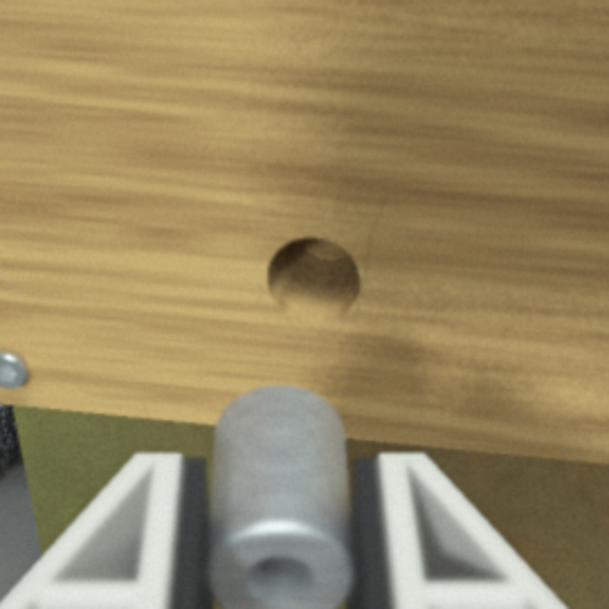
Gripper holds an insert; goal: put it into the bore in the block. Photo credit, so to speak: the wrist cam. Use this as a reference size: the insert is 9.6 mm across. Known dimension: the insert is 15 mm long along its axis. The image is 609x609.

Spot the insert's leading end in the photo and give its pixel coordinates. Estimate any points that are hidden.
(279, 438)
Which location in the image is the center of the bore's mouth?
(313, 280)
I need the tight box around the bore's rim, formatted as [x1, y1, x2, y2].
[267, 237, 360, 322]
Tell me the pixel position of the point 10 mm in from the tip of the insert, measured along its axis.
(279, 531)
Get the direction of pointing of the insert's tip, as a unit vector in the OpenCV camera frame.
[0.00, -0.72, 0.69]
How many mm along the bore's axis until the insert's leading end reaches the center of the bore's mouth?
40.5 mm
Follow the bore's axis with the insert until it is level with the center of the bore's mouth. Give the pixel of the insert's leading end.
(345, 185)
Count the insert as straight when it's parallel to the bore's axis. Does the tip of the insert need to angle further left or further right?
Further right
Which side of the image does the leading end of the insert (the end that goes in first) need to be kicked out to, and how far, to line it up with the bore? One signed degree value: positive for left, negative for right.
-9°
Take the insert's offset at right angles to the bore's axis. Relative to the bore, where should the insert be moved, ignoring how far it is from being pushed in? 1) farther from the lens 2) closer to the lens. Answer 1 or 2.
1
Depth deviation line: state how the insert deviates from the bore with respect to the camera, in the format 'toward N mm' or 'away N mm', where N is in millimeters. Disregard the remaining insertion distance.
toward 10.9 mm
